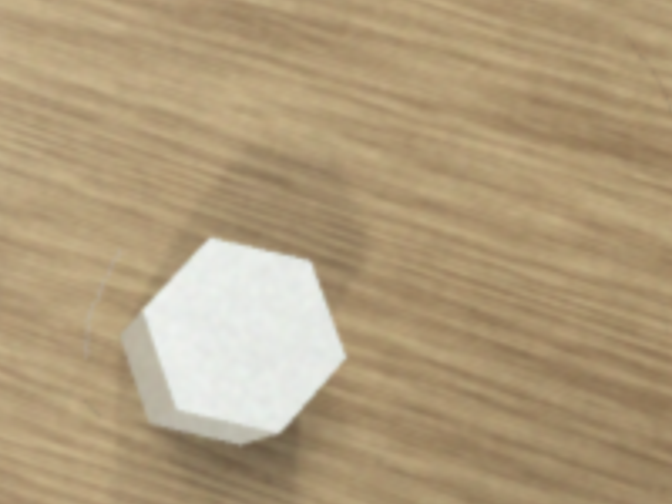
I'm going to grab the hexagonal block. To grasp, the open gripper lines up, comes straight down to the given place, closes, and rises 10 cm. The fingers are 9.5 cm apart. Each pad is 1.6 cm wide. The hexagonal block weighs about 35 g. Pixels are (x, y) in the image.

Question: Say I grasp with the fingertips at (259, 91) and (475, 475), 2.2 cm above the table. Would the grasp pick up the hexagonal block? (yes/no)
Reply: no
